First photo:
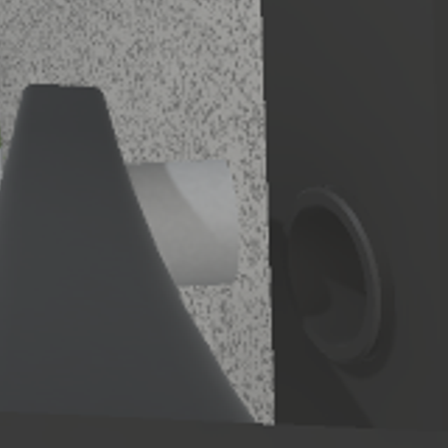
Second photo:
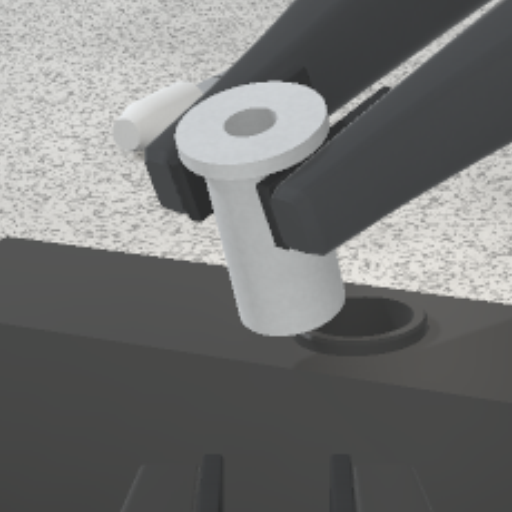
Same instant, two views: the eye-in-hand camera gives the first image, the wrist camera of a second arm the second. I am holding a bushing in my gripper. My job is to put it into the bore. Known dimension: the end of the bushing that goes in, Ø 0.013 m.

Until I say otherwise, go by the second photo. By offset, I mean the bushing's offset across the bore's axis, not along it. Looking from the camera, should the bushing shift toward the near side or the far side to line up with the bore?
Far side
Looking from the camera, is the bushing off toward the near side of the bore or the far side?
Near side
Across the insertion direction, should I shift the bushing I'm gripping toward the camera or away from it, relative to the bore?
I should shift it away from the camera.
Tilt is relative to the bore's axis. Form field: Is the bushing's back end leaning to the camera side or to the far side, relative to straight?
The back end leans 14° to the camera side.
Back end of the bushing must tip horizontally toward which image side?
Right
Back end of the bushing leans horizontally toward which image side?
Left
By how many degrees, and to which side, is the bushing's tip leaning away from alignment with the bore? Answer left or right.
8 degrees, right
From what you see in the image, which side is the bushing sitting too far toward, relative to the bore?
The left
